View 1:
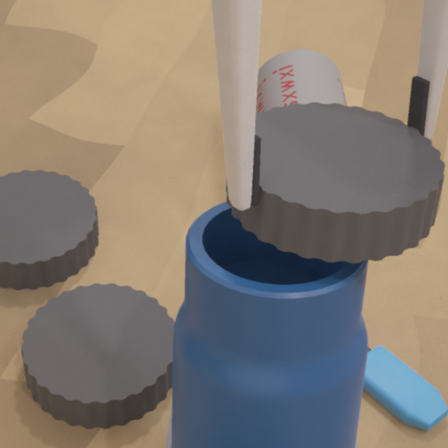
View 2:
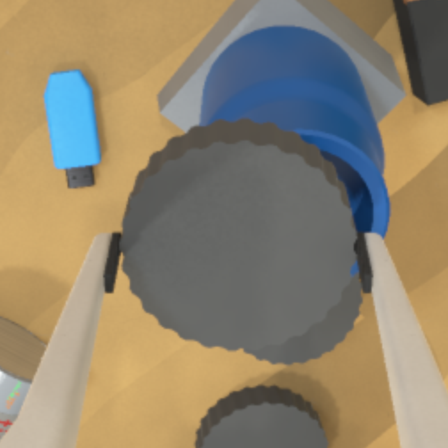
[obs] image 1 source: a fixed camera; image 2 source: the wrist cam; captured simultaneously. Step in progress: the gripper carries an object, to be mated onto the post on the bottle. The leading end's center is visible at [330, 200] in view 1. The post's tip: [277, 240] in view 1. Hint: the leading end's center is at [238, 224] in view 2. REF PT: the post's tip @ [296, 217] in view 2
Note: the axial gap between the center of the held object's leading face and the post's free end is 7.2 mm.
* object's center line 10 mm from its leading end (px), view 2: [238, 247]
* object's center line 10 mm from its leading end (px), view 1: [335, 160]
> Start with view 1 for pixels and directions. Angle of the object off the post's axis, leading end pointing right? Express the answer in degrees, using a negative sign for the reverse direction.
-2
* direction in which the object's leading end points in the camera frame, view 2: [0.00, -0.45, 0.89]
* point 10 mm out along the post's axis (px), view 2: [299, 242]
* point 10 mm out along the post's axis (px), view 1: [280, 200]
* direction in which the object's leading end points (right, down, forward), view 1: [-0.06, 0.84, 0.53]
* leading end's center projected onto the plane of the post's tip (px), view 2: [238, 207]
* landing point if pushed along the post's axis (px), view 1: [327, 228]
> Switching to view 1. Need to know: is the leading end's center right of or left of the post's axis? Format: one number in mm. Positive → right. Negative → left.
10.5
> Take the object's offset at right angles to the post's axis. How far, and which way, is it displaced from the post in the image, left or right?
10.5 mm right
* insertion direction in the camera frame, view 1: [-0.03, 0.86, 0.50]
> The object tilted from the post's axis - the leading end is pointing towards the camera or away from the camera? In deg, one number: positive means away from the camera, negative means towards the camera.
2
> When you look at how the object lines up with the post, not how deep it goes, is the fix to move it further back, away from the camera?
No
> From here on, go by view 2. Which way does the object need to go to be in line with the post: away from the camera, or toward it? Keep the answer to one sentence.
It needs to go away from the camera.
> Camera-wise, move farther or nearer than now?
Farther
